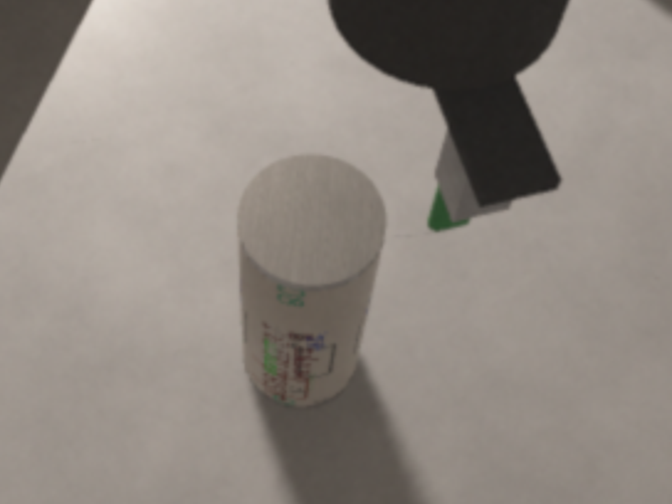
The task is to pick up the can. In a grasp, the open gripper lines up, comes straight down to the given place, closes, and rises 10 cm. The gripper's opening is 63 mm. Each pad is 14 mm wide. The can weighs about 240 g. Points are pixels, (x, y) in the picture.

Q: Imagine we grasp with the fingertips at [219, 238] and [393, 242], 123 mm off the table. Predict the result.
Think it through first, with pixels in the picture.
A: Way in: clear.
The fingers overlap it by 11 mm from their tips.
Width at the pads: 52 mm
Once gripped, the pads press on it head-on.
Weight: about 240 g
Center of mass: [305, 295], 4 mm horizontally from the middle of where it's gripped
The pads can hold that.
Answer: It's held firmly, and lifts cleanly.
